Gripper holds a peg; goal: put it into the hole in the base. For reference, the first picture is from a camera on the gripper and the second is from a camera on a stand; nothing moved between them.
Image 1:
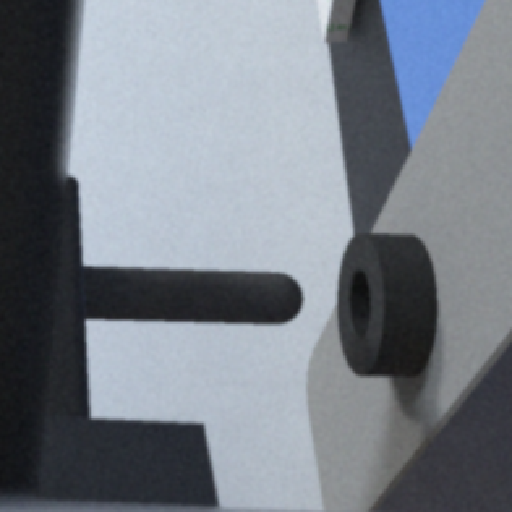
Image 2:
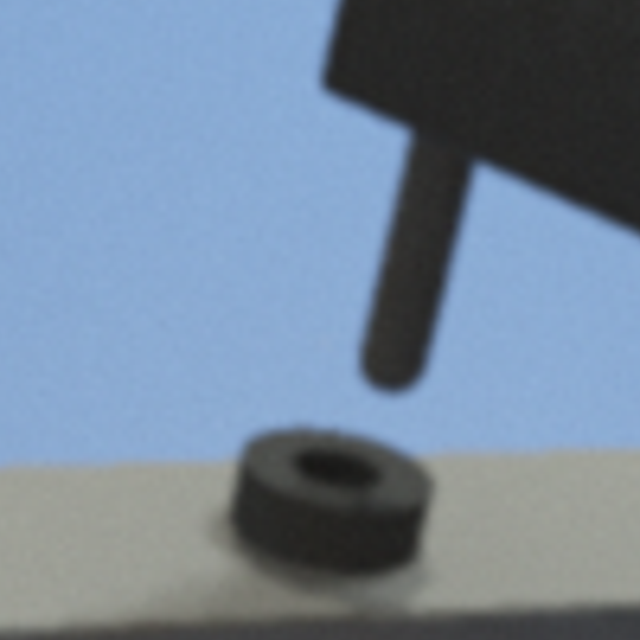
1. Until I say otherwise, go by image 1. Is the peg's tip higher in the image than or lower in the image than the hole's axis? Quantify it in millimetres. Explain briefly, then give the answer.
Tip at (301, 299), hole at (358, 304)
Gap along the axis ≈ 7.6 mm
Pushed straight in, it lands at (366, 300)
Its miss has a component of 3.6 px up in the image
Scale that way ≈ 8.54 px/mm
Offset = 3.6 / 8.54 = 0.4 mm
Final answer: higher, 0.4 mm
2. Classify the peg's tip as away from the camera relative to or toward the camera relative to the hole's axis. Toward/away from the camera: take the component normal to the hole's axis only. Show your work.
Image 1: tip at (301, 299), hole at (358, 304)
Image 2: tip at (385, 391), hole at (337, 467)
Let g be the gap along the axis, d the offset away from image 1's camera, and s the offset downward in image 1
s ≈ -0.4 mm
In image 1 it looks 6.4 mm out along the axis: 0.95 g + 0.32 d = 6.4
In image 2 it looks 2.7 mm across the axis (right is positive): -1.0 d - 0.02 s = 2.7
Solving: g = 7.6 mm, d = -2.7 mm
Final answer: toward
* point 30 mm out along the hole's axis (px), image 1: (107, 298)
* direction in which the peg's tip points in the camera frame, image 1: [1.00, 0.04, 0.09]
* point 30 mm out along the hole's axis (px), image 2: (406, 139)
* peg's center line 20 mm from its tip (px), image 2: (437, 171)
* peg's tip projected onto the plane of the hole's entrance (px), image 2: (368, 472)
